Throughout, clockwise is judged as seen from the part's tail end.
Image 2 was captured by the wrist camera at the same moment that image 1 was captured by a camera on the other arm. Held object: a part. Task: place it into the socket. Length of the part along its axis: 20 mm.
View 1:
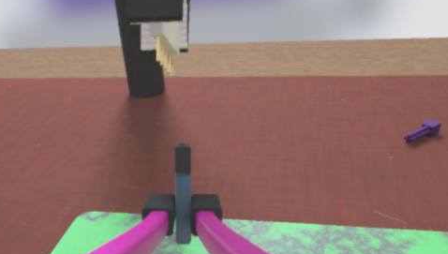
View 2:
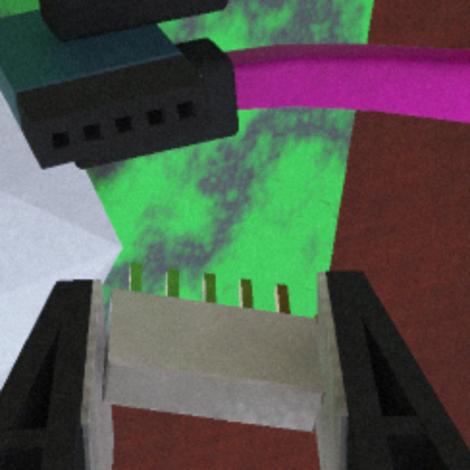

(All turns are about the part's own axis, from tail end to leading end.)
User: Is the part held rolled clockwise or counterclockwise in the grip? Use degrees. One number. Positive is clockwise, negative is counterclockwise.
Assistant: 12
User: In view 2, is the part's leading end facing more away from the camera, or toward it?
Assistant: Away
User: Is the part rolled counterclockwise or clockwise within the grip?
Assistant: Clockwise
